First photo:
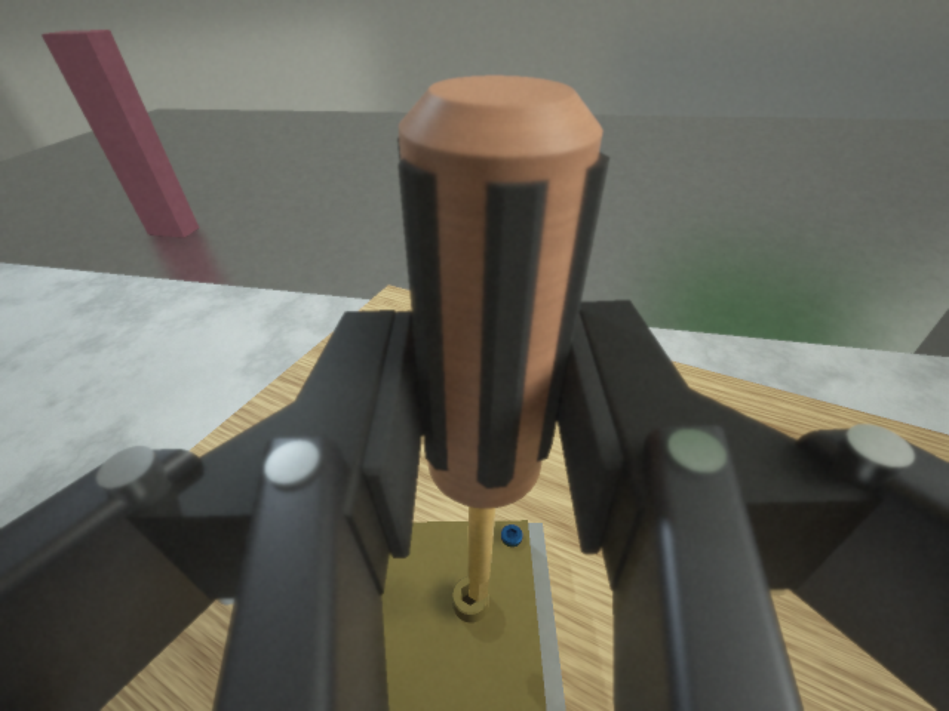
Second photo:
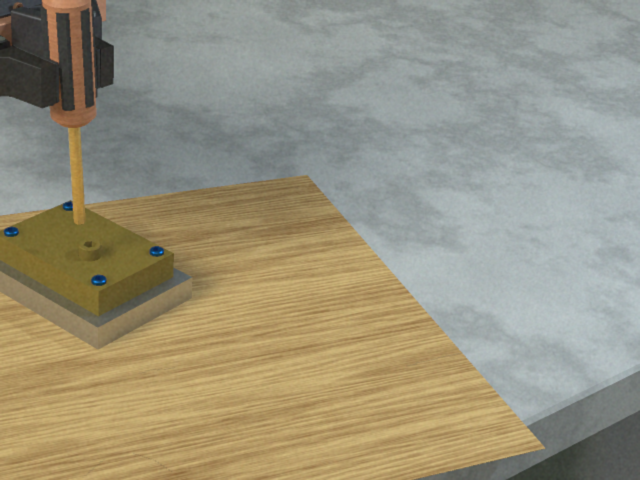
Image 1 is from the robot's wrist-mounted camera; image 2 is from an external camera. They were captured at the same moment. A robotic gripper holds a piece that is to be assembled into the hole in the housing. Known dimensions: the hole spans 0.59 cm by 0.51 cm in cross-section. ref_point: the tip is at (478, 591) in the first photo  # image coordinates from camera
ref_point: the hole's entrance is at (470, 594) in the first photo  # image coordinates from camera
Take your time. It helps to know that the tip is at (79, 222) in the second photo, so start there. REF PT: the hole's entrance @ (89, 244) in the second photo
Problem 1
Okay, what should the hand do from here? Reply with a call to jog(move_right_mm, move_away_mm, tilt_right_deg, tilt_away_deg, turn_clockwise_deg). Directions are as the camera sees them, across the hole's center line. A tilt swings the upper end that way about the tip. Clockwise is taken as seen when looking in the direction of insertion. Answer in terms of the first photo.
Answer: jog(-2.0, 3.9, -3, 0, 0)
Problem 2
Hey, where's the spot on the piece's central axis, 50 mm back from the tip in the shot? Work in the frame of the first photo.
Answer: (483, 470)
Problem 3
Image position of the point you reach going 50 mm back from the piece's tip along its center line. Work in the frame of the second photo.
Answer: (73, 121)
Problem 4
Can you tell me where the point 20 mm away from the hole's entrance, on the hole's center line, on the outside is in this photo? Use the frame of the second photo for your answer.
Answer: (89, 205)
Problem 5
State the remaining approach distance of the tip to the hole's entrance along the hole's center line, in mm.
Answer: 11 mm
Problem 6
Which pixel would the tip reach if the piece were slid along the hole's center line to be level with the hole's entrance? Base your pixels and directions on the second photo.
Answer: (80, 243)
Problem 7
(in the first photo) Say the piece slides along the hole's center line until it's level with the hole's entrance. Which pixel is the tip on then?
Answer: (479, 608)
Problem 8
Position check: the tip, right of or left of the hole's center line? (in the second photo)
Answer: left
